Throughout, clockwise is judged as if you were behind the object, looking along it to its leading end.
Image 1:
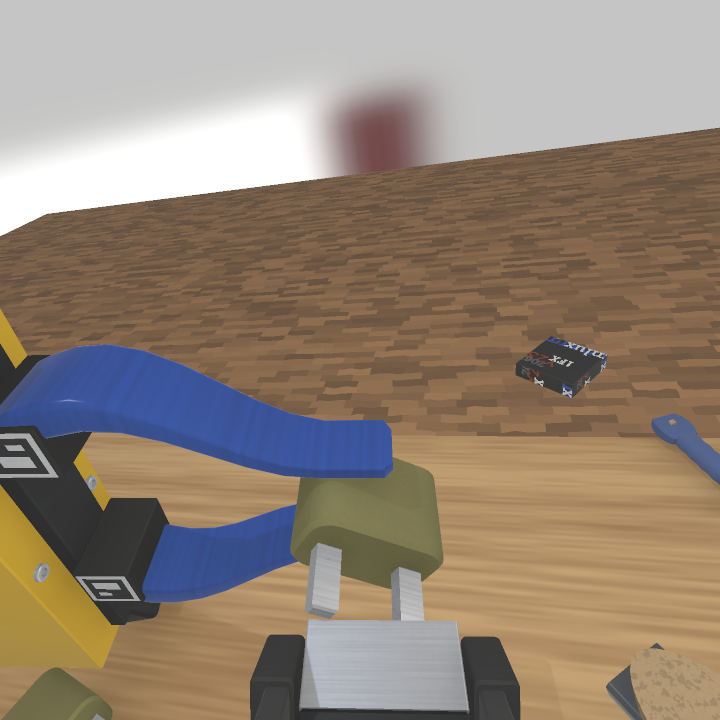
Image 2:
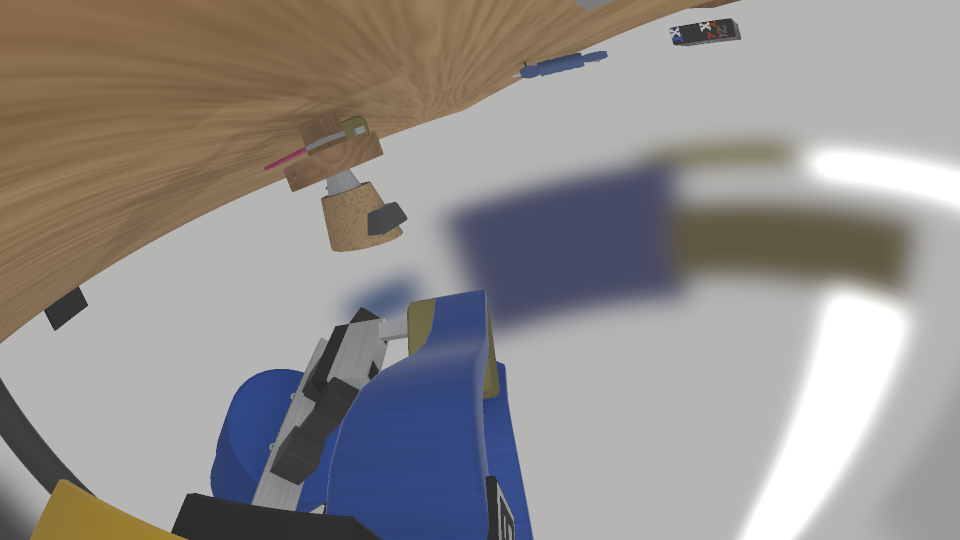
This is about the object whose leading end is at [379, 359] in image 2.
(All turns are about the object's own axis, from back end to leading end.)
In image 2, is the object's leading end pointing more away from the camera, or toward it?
Away
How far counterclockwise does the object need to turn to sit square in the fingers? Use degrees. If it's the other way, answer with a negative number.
-29
